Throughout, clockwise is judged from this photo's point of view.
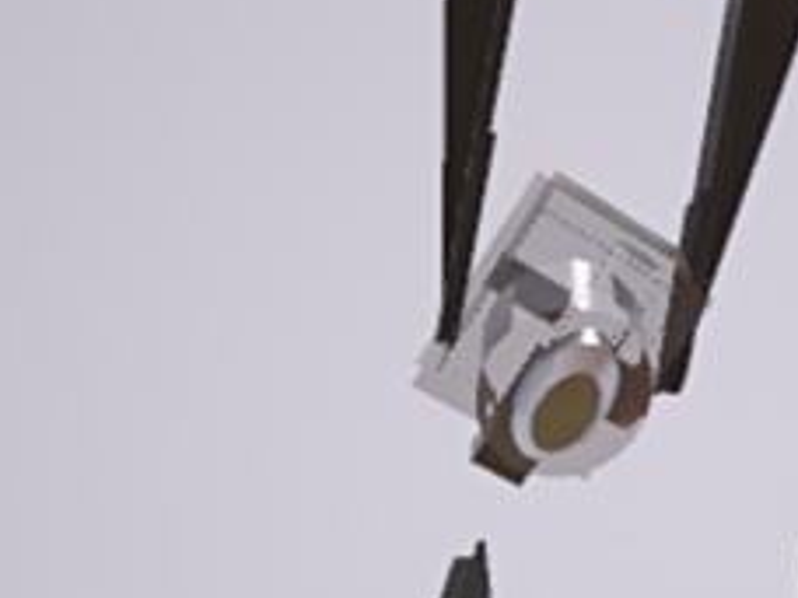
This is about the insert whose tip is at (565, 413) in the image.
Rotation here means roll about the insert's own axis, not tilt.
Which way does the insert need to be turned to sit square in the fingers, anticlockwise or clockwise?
Anticlockwise

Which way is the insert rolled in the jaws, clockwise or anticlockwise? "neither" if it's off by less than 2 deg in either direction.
Clockwise
